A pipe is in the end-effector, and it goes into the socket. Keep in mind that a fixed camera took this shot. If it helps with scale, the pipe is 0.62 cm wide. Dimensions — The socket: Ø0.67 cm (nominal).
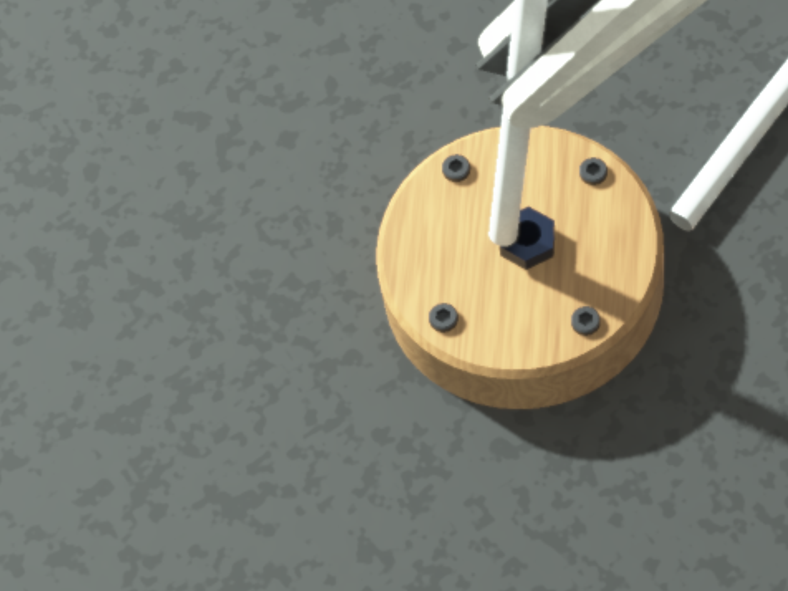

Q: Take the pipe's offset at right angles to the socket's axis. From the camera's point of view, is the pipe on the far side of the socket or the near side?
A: The near side
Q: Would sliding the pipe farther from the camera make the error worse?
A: No
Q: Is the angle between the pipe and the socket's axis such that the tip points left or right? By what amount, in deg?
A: Left, 8°
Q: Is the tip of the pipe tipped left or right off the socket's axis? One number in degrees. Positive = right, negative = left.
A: -8
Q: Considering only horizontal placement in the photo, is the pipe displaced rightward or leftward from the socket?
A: It's displaced leftward.
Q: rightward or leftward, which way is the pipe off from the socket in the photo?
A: leftward
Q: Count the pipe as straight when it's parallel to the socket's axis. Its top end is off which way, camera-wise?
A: Away from the camera.
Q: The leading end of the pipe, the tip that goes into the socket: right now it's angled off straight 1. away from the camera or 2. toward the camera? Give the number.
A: 2
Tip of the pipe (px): (503, 234)
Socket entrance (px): (526, 233)
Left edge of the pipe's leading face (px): (489, 235)
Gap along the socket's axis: 2.2 mm
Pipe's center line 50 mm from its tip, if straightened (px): (488, 120)
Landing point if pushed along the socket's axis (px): (503, 239)
